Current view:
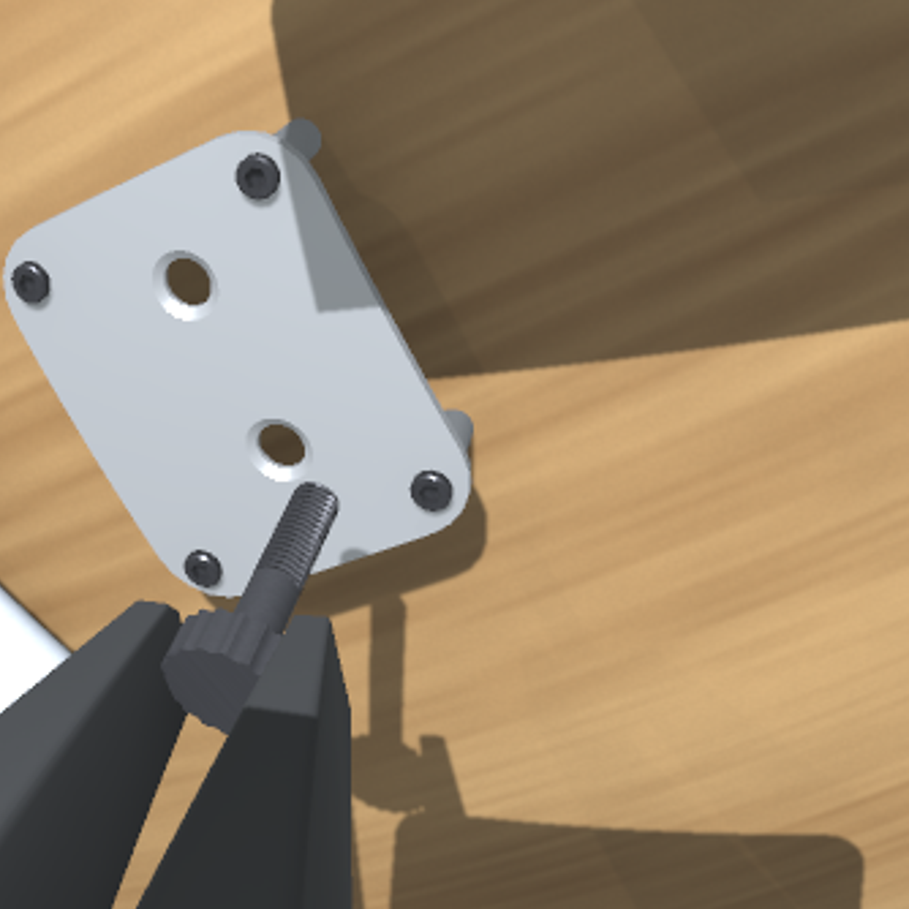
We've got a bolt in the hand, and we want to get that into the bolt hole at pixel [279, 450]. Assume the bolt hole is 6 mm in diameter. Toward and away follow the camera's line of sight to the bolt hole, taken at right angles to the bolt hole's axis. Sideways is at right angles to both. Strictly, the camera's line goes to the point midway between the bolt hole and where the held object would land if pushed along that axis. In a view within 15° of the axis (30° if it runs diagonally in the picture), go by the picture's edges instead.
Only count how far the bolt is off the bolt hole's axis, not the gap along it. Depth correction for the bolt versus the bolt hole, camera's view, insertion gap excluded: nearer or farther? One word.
farther
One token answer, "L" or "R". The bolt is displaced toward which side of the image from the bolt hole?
R
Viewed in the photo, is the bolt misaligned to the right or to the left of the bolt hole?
Right
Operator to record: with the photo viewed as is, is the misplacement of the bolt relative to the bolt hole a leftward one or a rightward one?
Rightward
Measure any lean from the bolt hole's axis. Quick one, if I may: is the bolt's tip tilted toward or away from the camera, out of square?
Toward
